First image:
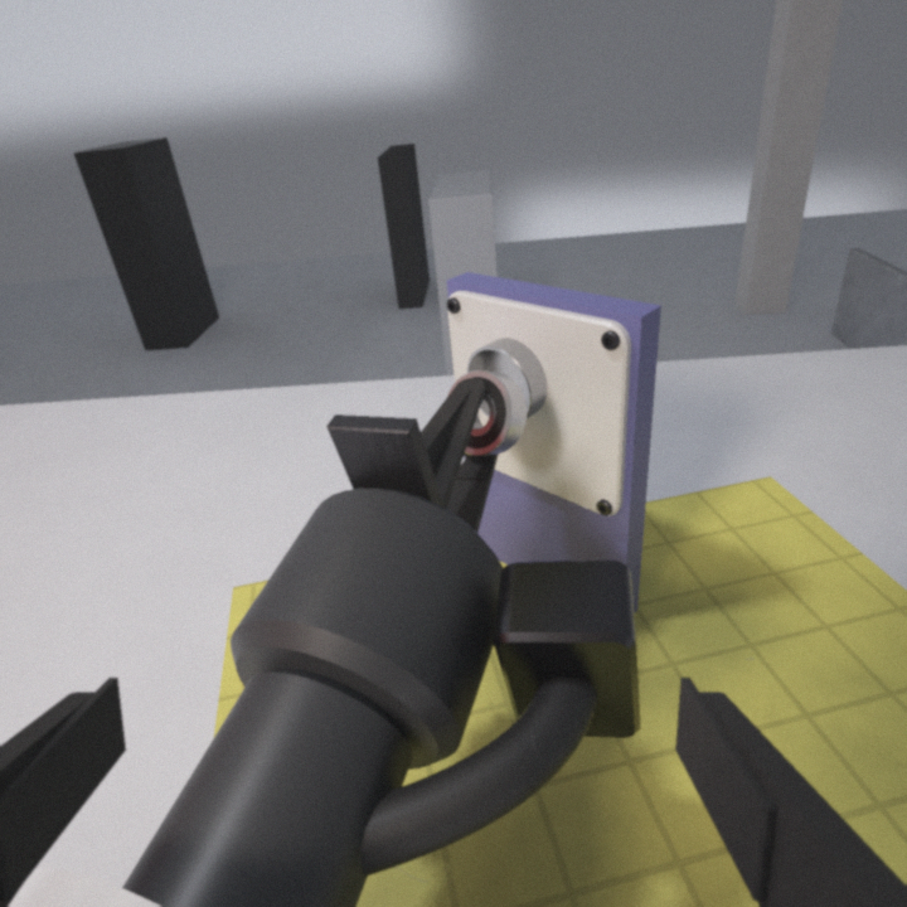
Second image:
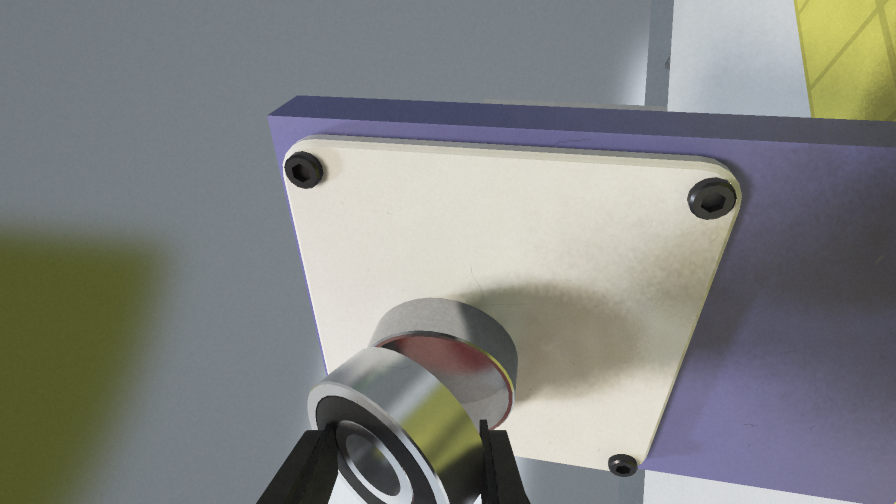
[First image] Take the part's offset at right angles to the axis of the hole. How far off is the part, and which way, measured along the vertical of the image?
7.7 mm toward the bottom
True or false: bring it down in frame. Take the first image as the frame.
False
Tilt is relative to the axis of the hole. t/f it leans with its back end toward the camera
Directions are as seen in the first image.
true
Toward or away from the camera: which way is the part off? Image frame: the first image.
Toward the camera
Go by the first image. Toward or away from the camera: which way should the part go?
Away from the camera
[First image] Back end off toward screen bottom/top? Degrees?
Toward screen top, 19°
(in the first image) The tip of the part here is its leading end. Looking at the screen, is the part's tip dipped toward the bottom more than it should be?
Yes
